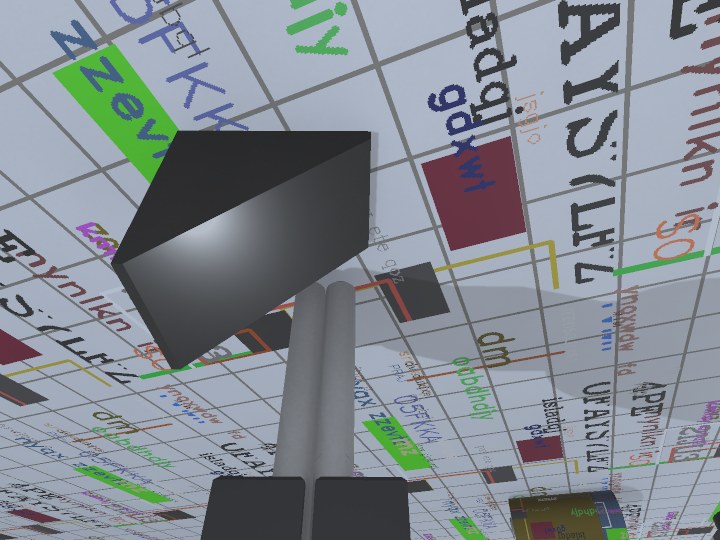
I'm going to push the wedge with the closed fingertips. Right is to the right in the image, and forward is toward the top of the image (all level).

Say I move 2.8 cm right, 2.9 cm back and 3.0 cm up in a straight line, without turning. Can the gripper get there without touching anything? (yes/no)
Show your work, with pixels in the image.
Path of the gripper's tip: [326, 297] to [419, 436]
Height above the table: 0.5 cm to 3.5 cm
Nothing is in the way.
Answer: yes
